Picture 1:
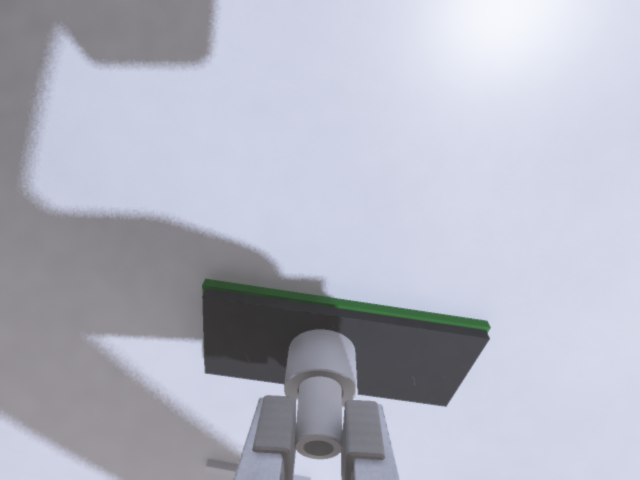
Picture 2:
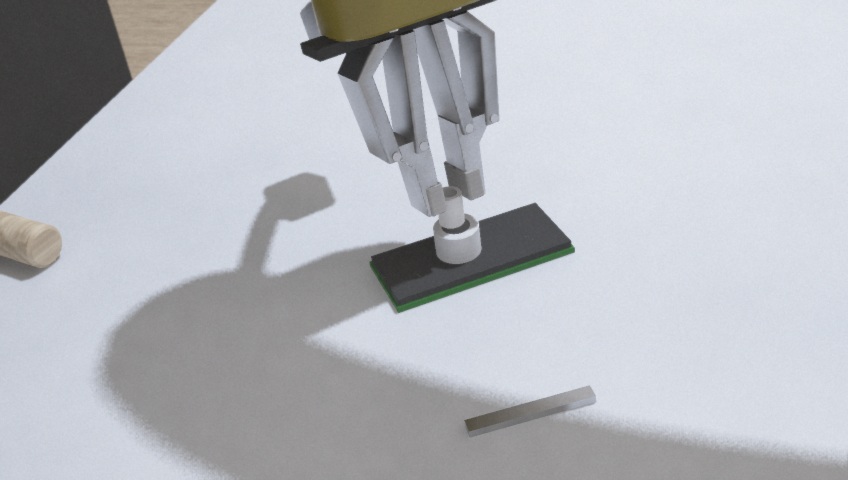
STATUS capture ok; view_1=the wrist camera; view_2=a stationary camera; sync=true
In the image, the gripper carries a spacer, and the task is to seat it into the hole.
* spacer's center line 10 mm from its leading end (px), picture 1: (319, 420)
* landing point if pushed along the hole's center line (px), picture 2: (452, 222)

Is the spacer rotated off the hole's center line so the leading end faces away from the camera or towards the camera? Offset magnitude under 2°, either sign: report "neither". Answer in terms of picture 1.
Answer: neither
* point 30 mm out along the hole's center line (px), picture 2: (449, 177)
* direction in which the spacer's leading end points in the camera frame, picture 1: [0.04, -0.55, 0.83]
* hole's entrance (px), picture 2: (455, 225)
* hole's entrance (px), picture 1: (320, 392)
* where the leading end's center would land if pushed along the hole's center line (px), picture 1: (320, 386)
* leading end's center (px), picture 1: (320, 389)
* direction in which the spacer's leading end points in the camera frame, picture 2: [0.11, 0.81, 0.58]

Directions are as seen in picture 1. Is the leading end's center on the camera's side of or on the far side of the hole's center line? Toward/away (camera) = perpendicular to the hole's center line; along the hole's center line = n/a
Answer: camera's side

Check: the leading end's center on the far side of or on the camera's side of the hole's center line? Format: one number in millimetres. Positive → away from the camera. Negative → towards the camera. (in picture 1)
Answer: -3.6
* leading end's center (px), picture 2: (451, 221)
